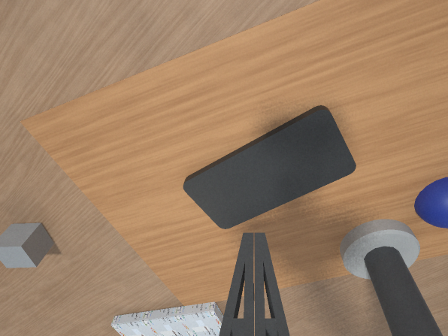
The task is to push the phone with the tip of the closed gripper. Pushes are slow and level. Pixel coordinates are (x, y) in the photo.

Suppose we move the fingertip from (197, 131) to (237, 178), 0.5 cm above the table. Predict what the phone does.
It slides, and turns counterclockwise by about 15° (seen from above).
